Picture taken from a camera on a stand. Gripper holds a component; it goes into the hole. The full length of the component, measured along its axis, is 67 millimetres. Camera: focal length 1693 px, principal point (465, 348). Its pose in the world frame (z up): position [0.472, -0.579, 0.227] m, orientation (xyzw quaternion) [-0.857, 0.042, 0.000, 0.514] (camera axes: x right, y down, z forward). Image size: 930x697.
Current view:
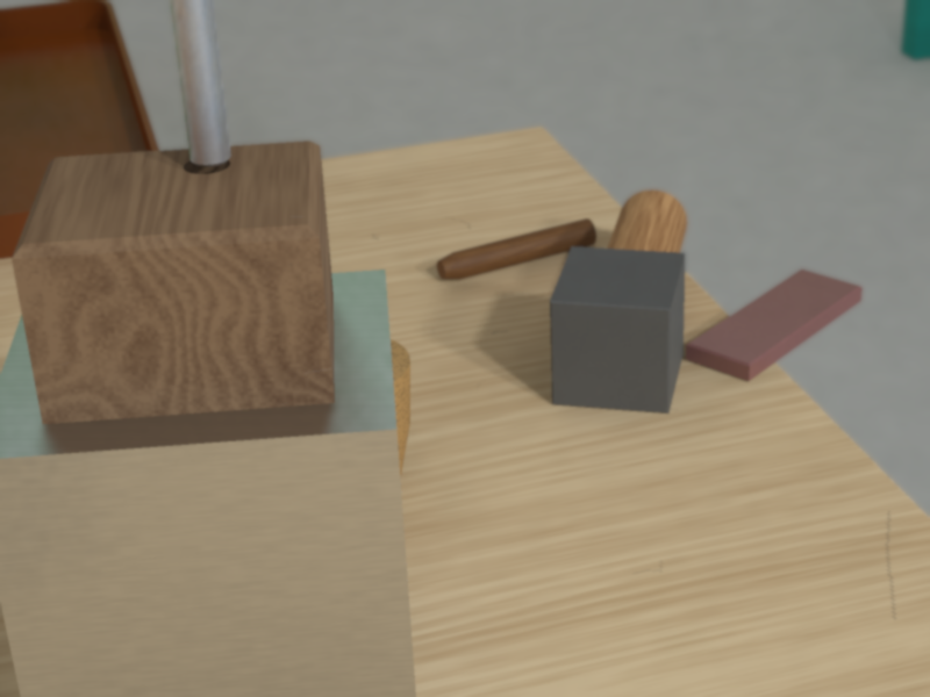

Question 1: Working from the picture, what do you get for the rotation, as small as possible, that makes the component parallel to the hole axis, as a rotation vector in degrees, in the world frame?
[0, 0, 0]
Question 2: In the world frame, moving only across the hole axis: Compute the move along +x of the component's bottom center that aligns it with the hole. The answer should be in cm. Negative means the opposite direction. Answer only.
-0.1
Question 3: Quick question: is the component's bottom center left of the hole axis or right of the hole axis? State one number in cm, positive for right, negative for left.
0.1
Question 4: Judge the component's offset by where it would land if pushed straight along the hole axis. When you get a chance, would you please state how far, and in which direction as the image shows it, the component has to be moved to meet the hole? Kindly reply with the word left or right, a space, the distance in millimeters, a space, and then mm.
left 1 mm
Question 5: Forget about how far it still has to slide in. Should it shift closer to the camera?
No
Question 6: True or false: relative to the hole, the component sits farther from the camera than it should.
False
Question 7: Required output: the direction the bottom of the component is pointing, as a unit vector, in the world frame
[0.00, 0.00, -1.00]
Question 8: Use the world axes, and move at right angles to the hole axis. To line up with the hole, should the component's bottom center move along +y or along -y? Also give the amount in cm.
0.2 cm +y
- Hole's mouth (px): (206, 165)
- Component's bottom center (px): (210, 160)
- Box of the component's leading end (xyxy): [194, 154, 227, 166]
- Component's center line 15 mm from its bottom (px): (201, 81)
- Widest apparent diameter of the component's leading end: 33 px
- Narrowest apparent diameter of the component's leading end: 12 px
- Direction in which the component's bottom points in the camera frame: [0.04, 0.88, 0.47]
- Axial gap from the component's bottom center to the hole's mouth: 0.2 cm
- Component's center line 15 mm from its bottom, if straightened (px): (201, 81)
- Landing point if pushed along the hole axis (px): (211, 168)
